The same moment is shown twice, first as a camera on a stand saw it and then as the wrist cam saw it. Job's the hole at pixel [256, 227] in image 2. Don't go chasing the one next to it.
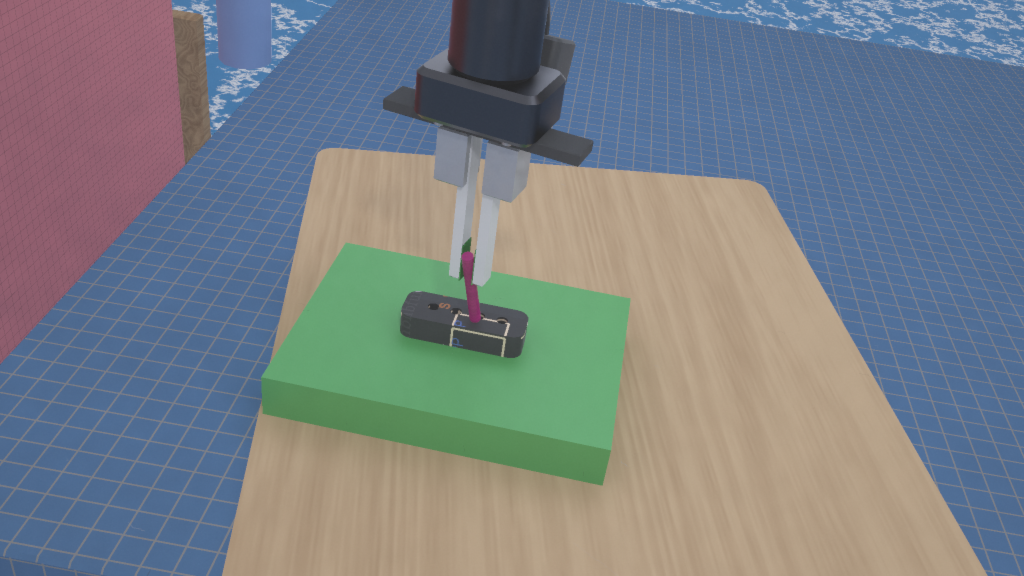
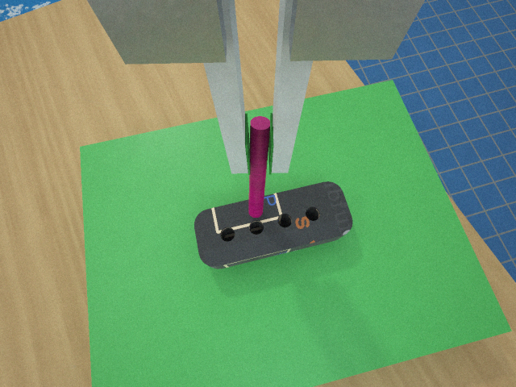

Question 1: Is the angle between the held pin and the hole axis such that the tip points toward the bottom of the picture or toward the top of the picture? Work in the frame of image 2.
down
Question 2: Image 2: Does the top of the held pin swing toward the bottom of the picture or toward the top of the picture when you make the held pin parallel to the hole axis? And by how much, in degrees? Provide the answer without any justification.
down, 17°
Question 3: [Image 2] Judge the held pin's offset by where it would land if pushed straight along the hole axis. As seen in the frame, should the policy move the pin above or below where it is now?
Below
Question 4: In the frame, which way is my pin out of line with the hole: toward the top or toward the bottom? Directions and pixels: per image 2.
top
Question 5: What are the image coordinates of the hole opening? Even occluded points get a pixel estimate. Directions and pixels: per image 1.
[479, 315]
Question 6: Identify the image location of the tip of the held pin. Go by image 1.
[475, 318]
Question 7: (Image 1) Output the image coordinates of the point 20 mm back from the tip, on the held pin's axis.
[472, 294]
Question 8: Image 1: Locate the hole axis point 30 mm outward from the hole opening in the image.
[484, 270]
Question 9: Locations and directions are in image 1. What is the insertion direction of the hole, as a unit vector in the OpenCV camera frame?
[-0.12, 0.82, 0.56]
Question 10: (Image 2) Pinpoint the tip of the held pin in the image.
[255, 211]
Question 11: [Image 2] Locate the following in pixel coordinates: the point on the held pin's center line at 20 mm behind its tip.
[257, 183]
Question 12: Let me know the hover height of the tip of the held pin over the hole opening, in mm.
2.5 mm
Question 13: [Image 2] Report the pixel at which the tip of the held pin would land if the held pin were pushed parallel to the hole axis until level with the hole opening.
[255, 213]
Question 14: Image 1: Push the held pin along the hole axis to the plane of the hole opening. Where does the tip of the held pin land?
[474, 321]
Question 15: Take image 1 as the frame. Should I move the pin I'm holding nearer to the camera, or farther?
I should move it farther.
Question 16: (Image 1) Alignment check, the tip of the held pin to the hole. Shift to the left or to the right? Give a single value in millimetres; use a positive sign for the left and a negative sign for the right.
-2.0
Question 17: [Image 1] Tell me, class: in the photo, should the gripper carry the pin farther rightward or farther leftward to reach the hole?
It should carry it farther rightward.
